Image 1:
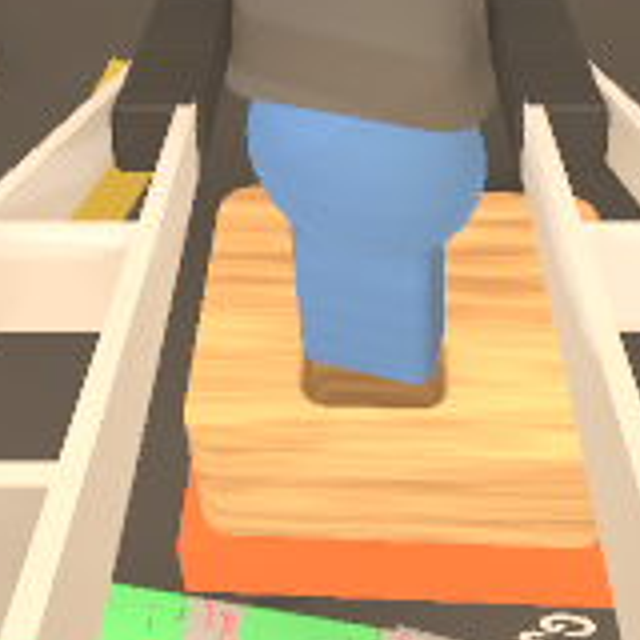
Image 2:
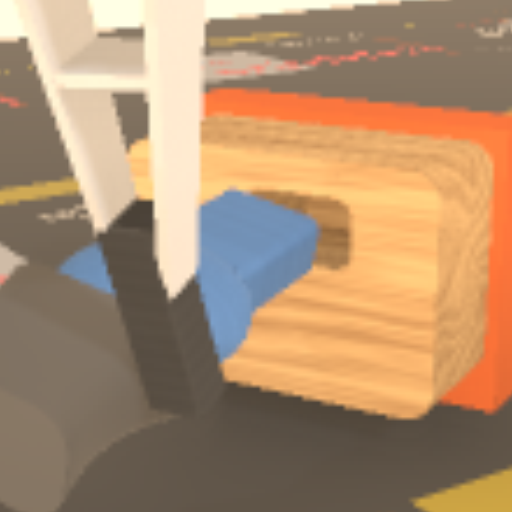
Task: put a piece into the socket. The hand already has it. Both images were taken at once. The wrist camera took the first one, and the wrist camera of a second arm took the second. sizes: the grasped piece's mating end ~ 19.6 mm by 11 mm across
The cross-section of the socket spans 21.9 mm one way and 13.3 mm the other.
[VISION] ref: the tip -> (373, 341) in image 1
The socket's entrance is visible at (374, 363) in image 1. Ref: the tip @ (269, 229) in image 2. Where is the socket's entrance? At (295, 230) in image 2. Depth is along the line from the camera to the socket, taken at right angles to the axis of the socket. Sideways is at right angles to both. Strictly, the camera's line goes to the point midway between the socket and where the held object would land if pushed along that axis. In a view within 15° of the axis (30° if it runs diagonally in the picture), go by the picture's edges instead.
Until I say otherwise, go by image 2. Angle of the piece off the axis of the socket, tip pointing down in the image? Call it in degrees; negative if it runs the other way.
-3

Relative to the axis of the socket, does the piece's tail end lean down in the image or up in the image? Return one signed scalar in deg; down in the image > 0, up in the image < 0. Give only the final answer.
3

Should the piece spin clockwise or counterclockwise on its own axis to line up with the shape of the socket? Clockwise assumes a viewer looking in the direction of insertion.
counterclockwise

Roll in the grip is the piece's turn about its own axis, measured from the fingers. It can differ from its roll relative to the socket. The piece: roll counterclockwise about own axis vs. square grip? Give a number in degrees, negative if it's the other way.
-16

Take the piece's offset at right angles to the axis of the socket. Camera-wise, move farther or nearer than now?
Farther

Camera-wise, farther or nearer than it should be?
Nearer
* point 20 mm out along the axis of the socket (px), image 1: (374, 284)
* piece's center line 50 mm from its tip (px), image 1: (361, 90)
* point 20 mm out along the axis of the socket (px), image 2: (240, 259)
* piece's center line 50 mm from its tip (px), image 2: (110, 330)
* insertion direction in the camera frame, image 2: [0.52, -0.28, 0.81]
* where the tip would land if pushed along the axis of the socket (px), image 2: (296, 216)
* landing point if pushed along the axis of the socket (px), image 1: (373, 379)
